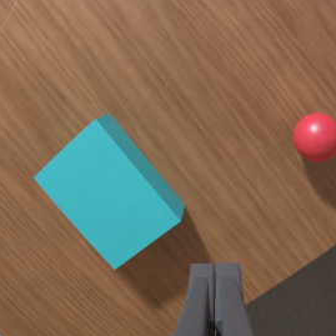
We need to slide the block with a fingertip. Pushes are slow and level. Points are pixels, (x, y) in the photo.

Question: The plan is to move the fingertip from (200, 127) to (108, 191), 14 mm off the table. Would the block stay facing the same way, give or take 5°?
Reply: Yes.

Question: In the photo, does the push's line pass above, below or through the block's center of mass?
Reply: Through it

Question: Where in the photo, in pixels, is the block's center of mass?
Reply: (110, 191)

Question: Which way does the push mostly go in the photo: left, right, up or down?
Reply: left
